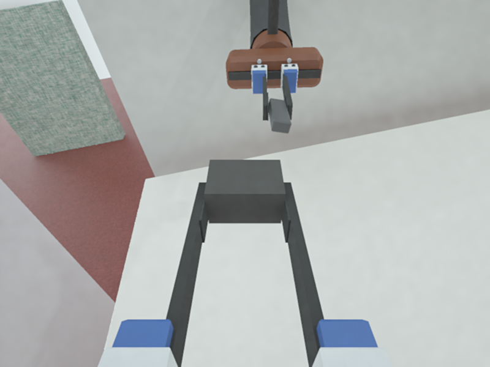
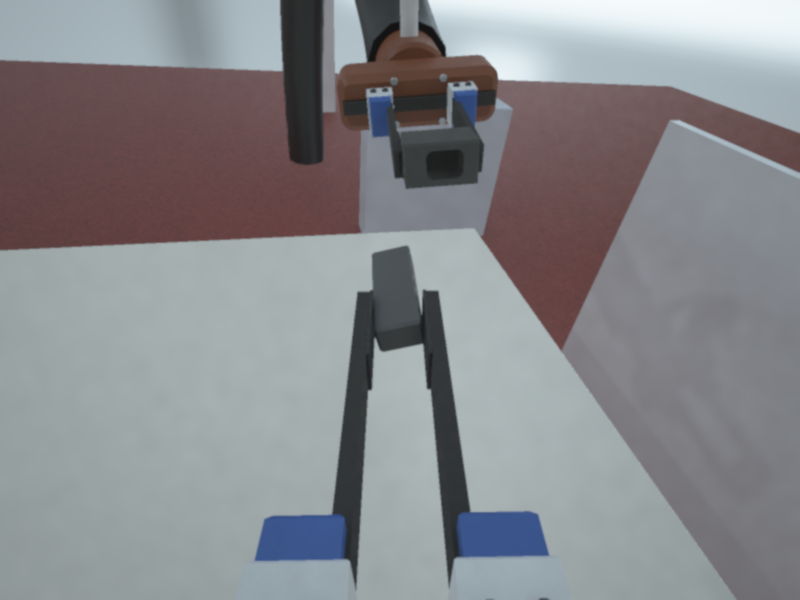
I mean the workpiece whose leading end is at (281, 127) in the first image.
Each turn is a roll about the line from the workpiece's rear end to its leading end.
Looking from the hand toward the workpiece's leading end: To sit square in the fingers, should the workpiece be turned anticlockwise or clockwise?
clockwise
